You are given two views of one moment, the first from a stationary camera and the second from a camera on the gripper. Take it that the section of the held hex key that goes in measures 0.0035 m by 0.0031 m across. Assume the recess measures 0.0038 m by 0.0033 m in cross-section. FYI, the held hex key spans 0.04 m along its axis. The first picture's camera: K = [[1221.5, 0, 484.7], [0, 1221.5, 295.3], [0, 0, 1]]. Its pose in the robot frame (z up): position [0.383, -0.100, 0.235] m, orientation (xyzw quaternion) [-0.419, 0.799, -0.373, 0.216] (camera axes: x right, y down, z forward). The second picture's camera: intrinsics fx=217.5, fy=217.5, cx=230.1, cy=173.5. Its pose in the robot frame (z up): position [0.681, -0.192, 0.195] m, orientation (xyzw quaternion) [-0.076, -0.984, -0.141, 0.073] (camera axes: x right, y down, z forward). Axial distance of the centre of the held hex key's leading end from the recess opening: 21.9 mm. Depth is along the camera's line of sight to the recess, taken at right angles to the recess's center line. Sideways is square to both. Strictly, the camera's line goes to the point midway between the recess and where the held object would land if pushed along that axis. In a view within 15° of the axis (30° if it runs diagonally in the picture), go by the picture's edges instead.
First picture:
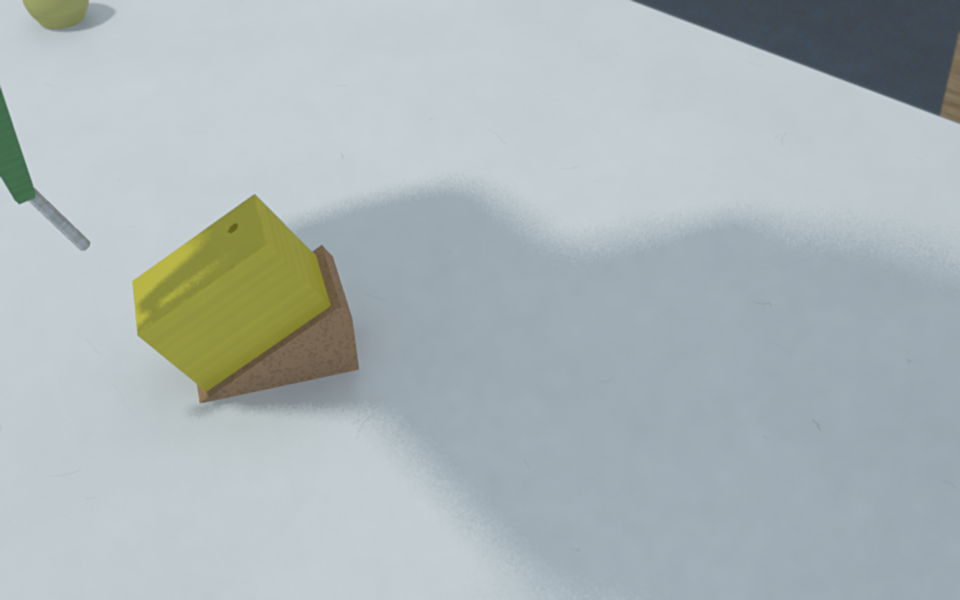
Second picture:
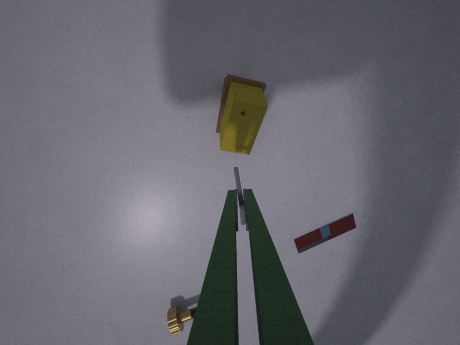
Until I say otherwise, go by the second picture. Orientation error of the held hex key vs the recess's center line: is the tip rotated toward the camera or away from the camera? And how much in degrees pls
3° away
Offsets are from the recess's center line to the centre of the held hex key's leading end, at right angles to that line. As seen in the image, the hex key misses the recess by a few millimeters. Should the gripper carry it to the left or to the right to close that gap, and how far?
To the right, 10.4 mm
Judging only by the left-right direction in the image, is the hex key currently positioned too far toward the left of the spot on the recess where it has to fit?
Yes
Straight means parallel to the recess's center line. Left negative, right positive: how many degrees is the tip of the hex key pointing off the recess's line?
-2°
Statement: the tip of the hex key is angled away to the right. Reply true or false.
false
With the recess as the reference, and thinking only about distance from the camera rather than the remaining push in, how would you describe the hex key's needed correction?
Closer to the camera
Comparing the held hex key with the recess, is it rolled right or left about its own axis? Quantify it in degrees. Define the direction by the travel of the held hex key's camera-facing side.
Hard to tell from this view: probably between 35° left and 1° right. A closer look or another angle would help.
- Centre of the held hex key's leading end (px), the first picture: (86, 246)
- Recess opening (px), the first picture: (233, 228)
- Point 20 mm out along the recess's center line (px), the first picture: (184, 180)
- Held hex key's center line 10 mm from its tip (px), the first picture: (60, 222)
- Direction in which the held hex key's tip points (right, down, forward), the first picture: [0.44, 0.61, 0.66]
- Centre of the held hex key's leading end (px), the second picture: (235, 168)
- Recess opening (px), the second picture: (243, 113)
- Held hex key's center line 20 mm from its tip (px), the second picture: (238, 187)
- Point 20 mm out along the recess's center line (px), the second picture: (246, 129)
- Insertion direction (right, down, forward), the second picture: [-0.06, -0.70, 0.71]
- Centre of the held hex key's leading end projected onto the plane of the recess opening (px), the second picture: (233, 149)
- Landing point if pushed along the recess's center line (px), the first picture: (143, 295)
